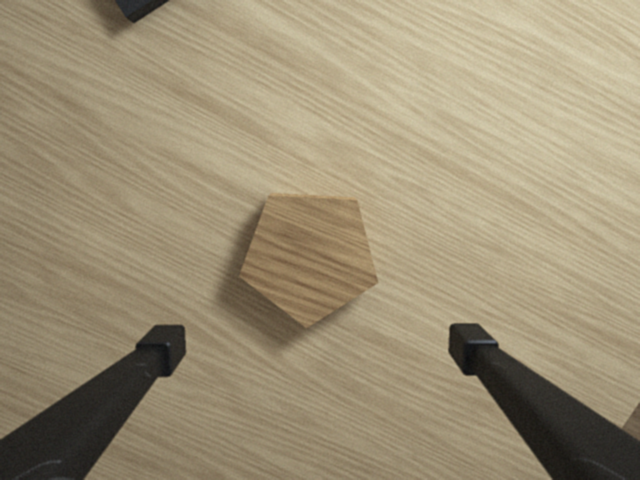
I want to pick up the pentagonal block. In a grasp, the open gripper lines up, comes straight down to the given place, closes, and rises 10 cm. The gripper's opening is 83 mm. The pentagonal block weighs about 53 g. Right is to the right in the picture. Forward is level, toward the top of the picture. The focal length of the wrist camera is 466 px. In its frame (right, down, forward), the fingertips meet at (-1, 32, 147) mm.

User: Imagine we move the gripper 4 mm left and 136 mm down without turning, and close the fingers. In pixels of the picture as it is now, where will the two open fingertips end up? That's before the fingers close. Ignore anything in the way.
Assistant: (241, 255) and (378, 254)

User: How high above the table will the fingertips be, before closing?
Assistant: 7 mm

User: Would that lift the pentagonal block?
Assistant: Yes.

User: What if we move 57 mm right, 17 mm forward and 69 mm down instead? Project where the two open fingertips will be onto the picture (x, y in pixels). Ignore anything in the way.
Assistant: (351, 248) and (532, 247)

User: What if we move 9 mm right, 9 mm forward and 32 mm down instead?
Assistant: (231, 285) and (448, 285)

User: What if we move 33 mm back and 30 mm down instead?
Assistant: (211, 391) and (423, 390)

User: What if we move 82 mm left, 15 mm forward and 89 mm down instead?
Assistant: (69, 245) and (236, 245)

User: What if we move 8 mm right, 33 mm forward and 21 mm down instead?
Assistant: (219, 227) and (457, 226)

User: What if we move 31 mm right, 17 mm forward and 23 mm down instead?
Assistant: (289, 272) and (519, 271)

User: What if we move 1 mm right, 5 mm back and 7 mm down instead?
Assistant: (196, 346) and (445, 345)
